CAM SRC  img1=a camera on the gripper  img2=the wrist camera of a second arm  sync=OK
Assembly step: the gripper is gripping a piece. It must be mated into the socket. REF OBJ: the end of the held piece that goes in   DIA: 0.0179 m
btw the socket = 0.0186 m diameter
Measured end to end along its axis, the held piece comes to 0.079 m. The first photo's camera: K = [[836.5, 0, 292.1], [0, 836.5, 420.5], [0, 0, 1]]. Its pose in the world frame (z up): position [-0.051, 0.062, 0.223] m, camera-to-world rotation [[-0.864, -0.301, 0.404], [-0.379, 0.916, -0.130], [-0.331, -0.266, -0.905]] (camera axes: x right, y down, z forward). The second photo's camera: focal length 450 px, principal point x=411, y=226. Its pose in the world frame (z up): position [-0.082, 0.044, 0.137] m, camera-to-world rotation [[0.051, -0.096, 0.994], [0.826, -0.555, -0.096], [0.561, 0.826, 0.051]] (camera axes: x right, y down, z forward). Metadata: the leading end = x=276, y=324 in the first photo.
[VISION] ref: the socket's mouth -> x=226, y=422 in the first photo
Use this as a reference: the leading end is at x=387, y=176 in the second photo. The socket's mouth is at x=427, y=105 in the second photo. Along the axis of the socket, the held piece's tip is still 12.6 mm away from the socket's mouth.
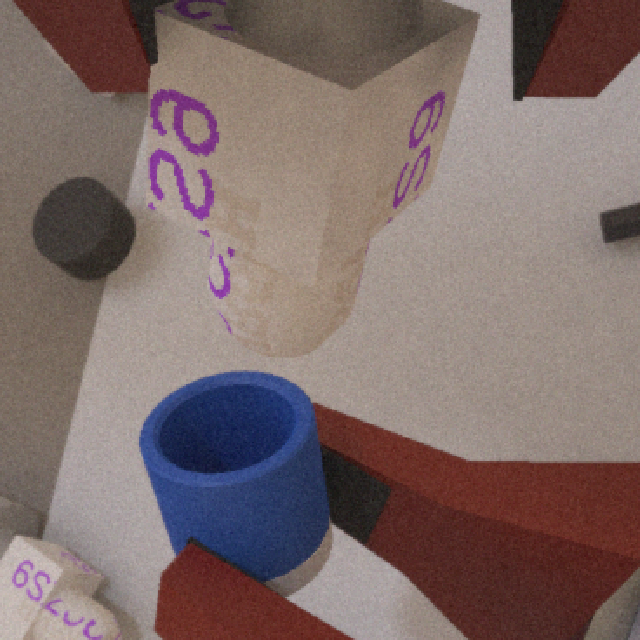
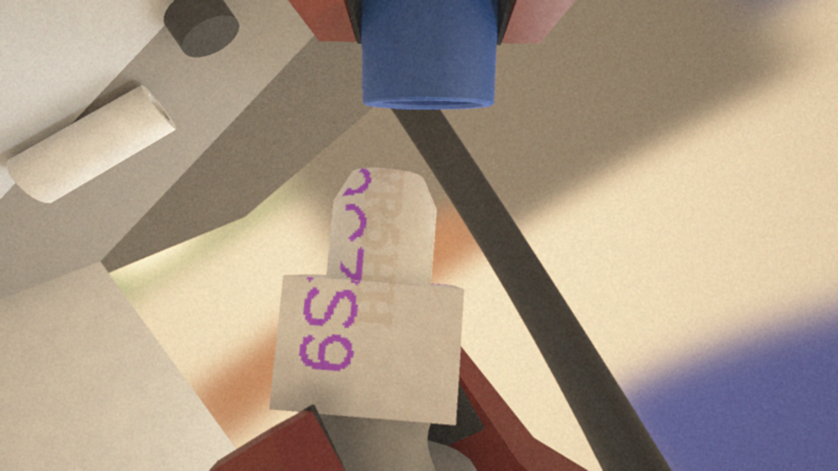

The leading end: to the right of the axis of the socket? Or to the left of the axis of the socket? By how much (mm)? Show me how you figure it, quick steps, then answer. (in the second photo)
Leading end at x=387, y=176, socket at x=427, y=105
Gap along the axis ≈ 12.6 mm
Pushed straight in, it lands at x=387, y=102
Its miss has a component of 40.2 px to the left
Scale that way ≈ 5.66 px/mm
Offset = 40.2 / 5.66 = 7.1 mm
=> 7.1 mm left

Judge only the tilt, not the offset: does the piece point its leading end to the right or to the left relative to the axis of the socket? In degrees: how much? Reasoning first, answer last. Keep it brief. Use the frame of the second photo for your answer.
Leading end at x=387, y=176
30 mm back along its center line: x=373, y=350
If it were straight, that would be at x=387, y=336
The difference has a component of 11.8 px to the left
At about 5.6 px/mm, that's 11.8 / 5.6 = 2.1 mm
Its back end leans asin(2.1 / 30) = 4° that way, so its leading end points to the right
=> 4 degrees right

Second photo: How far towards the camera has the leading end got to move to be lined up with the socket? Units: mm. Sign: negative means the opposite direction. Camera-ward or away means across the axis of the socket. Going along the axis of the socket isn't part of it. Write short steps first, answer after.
The second photo: leading end at x=387, y=176, socket at x=427, y=105
The first photo: leading end at x=276, y=324, socket at x=226, y=422
Let g be the gap along the axis, d the offset away from the second photo's camera, and s the offset to the right in the second photo
s ≈ -7.1 mm
In the second photo it looks 12.1 mm out along the axis: 1.0 g + 0.07 d = 12.1
In the first photo it looks 9.0 mm across the axis (right is positive): -0.7 d - 0.72 s = 9.0
Solving: g = 12.5 mm, d = -5.6 mm
=> -5.6

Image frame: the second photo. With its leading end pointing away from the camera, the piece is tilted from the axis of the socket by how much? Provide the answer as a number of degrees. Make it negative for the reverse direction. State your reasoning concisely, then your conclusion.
If it were straight, the piece would be seen about 95° from end-on
It's seen about 78° from end-on
Its back end leans 95 - 78 = 17° nearer to the camera, so its leading end points further from the camera
=> 17

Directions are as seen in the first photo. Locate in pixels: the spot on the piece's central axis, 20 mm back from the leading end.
x=299, y=181

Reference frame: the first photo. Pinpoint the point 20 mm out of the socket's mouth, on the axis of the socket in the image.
x=195, y=293

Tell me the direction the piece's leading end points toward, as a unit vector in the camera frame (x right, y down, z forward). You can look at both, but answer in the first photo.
[-0.14, 0.70, 0.70]

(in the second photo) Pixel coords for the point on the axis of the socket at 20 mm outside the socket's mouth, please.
x=426, y=213

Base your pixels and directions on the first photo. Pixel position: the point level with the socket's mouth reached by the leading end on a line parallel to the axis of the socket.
x=289, y=402

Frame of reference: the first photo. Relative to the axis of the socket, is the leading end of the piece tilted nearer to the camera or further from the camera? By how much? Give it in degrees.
8 degrees further

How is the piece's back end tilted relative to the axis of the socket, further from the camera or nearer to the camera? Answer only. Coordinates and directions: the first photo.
Nearer
